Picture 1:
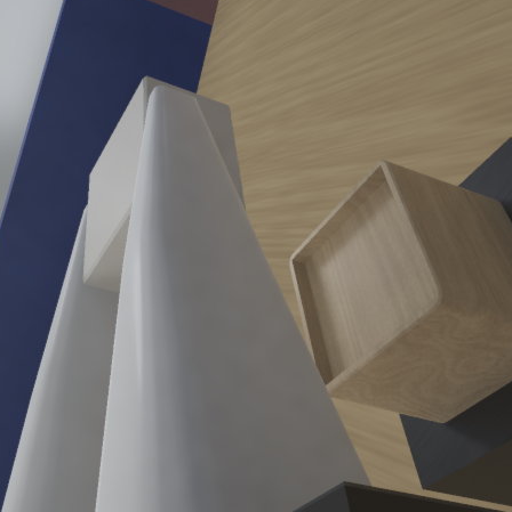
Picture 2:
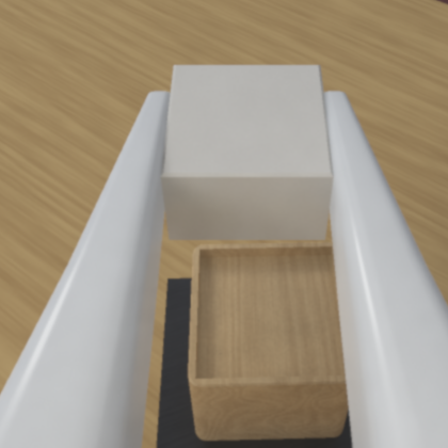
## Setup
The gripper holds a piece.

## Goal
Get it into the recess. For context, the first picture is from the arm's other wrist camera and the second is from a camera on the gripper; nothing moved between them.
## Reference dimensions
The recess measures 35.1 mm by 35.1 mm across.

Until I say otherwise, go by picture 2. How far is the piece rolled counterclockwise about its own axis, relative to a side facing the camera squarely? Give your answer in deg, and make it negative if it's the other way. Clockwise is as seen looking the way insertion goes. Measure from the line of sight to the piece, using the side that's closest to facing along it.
0

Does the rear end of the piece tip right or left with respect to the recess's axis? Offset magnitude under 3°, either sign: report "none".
none

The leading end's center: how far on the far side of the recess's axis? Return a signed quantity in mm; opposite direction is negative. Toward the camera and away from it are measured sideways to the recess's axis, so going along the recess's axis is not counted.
12.9

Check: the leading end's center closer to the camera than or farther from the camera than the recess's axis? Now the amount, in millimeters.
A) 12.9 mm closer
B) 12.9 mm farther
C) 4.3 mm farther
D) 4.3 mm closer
B

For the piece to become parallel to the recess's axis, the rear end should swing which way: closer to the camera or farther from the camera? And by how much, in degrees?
0°
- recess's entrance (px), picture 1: (351, 275)
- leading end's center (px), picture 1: (202, 205)
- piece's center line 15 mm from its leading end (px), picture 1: (139, 186)
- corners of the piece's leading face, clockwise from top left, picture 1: (230, 109), (246, 215), (173, 303), (168, 198)
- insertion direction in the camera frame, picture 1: [0.92, 0.29, 0.28]
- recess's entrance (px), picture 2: (269, 307)
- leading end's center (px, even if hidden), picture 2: (247, 181)
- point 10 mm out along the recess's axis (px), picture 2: (270, 285)
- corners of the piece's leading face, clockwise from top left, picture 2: (182, 132), (311, 132), (322, 239), (172, 239)
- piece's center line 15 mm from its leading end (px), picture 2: (247, 135)
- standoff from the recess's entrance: 32.1 mm
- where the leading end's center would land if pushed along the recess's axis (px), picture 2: (247, 262)
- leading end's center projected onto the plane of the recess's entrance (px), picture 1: (324, 243)

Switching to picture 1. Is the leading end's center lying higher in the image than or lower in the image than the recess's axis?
higher

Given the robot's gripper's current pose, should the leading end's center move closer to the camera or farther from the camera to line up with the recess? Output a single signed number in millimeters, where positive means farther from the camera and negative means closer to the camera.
-13.1

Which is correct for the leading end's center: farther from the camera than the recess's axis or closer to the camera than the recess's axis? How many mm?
13.1 mm farther
